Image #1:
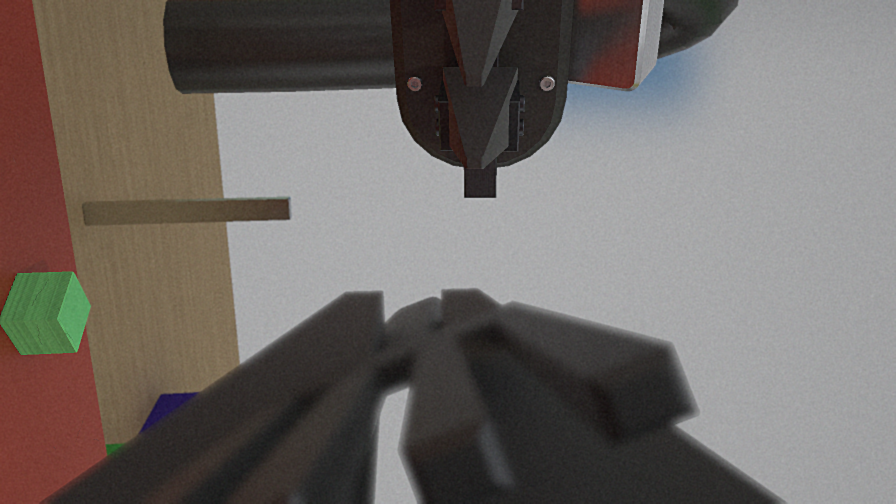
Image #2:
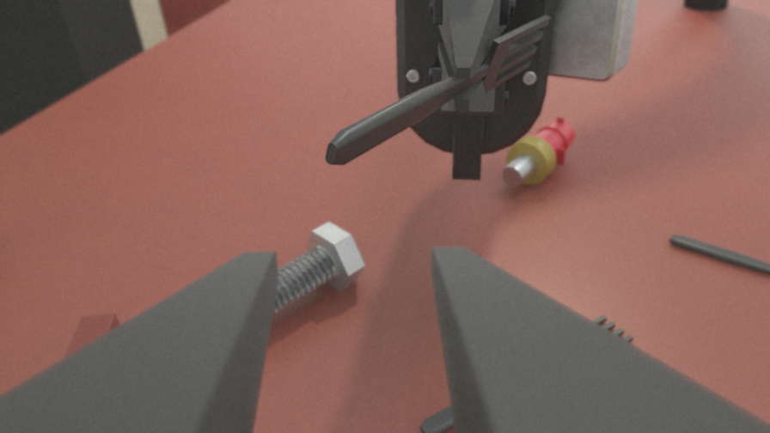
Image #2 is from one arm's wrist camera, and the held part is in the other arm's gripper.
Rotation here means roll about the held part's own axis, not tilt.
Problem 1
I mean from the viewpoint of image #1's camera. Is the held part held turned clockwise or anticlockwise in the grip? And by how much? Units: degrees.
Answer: anticlockwise, 20 degrees
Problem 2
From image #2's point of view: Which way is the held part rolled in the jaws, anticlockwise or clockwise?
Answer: clockwise
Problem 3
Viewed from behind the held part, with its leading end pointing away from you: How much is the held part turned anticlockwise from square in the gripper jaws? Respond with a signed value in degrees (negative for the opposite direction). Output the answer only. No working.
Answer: 20
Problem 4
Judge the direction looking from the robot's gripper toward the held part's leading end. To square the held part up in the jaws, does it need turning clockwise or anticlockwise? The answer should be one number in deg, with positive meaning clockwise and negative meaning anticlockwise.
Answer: 20
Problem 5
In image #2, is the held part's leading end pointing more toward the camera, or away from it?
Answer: toward
